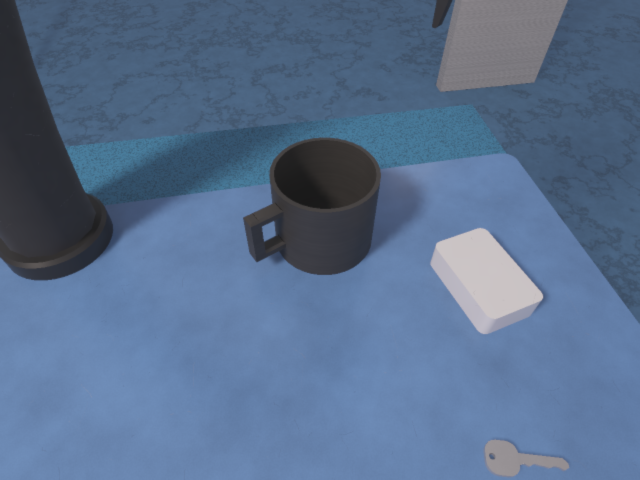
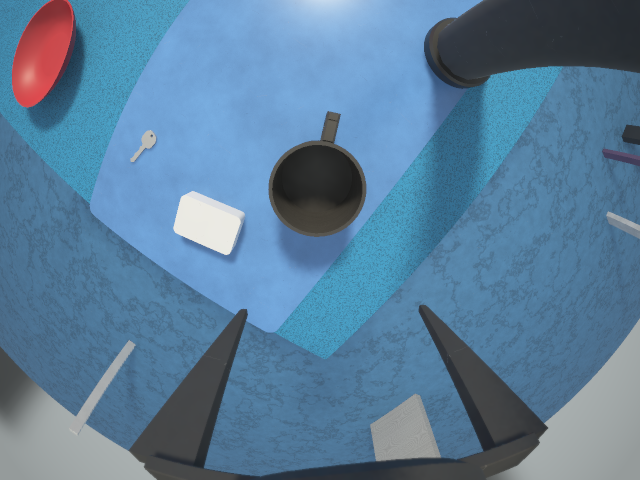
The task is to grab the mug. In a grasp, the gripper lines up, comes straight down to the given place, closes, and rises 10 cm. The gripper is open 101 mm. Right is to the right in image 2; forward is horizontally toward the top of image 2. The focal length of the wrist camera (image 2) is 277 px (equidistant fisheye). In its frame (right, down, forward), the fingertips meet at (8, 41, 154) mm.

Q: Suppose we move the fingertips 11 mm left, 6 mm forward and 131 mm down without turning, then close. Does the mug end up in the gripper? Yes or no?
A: No
